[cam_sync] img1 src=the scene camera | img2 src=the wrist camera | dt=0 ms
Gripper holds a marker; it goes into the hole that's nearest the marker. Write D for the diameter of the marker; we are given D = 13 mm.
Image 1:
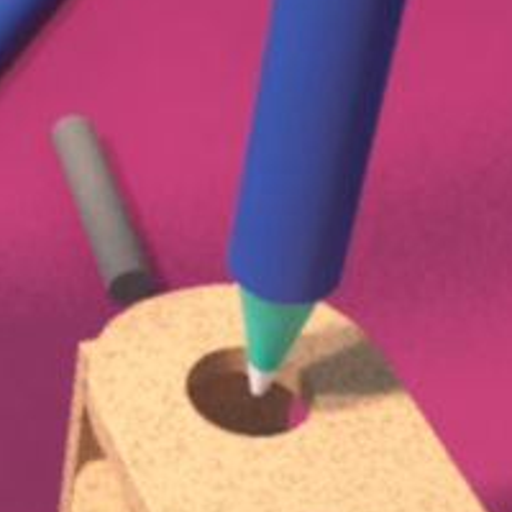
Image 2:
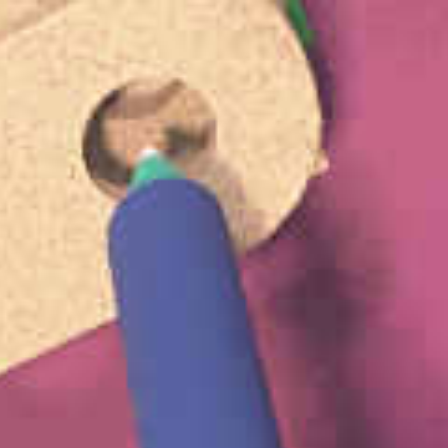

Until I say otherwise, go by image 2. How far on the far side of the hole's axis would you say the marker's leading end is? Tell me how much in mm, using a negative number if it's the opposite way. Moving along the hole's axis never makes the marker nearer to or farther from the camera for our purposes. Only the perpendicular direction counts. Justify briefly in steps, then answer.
Image 2: leading end at [149, 151], hole at [149, 143]
Image 1: leading end at [258, 391], hole at [250, 391]
Let g be the gap along the axis, d the offset away from image 2's camera, and s the offset to the right in image 2
s ≈ -0.2 mm
In image 2 it looks 0.9 mm out along the axis: 0.44 g + 0.9 d = 0.9
In image 1 it looks 0.2 mm out along the axis: 0.73 g + 0.23 d + 0.64 s = 0.2
Solving: g = 0.2 mm, d = 0.9 mm
So: +0.9
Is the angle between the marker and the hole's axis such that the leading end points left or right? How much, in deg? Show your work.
Leading end at [149, 151]
50 mm back along its center line: [197, 390]
If it were straight, that would be at [202, 390]
The difference has a component of 4.3 px left
At about 10.63 px/mm, that's 4.3 / 10.63 = 0.4 mm
Its tail end leans asin(0.4 / 50) = 0° that way
So: 0°
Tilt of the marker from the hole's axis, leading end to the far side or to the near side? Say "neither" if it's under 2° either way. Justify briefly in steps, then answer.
If it were straight, the marker would be seen about 27° from end-on
It's seen about 26° from end-on
Its tail end leans 27 - 26 = 1° to the near side, so its leading end points to the far side
So: neither
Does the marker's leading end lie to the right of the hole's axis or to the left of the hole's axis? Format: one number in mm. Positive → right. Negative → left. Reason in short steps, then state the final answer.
Leading end at [149, 151], hole at [149, 143]
Gap along the axis ≈ 0.2 mm
Pushed straight in, it lands at [149, 150]
Its miss has a component of 2.0 px left
Scale that way ≈ 8.99 px/mm
Offset = 2.0 / 8.99 = 0.2 mm
So: -0.2
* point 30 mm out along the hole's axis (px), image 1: [291, 189]
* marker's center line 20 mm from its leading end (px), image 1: [284, 261]
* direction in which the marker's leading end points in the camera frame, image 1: [-0.12, 0.71, 0.70]
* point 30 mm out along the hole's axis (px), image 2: [179, 276]
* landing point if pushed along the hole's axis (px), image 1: [257, 392]
